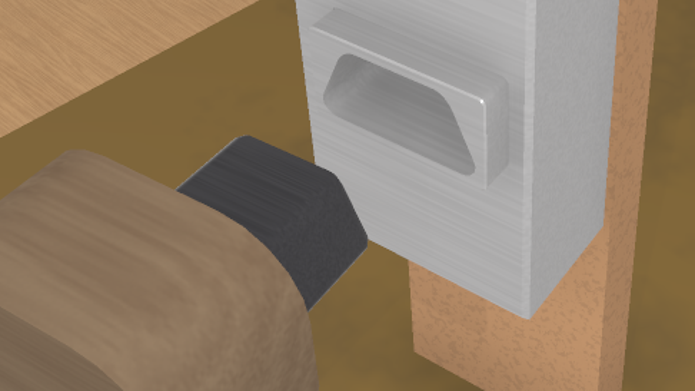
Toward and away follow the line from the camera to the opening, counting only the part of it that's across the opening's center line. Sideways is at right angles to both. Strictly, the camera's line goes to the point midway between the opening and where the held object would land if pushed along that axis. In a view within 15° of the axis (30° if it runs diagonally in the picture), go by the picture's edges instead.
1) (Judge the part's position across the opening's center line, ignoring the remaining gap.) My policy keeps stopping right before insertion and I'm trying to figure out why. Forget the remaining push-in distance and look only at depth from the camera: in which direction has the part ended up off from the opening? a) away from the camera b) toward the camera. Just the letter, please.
a
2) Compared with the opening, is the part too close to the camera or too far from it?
Too far
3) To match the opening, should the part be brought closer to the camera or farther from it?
Closer
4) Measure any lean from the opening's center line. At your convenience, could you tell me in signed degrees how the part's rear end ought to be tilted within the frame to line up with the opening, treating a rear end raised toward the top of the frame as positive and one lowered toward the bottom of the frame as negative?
+1.9°
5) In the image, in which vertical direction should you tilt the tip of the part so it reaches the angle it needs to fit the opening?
Down
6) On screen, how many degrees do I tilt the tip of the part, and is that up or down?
1.9°, down
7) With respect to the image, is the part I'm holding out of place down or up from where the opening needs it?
up
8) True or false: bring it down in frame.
True
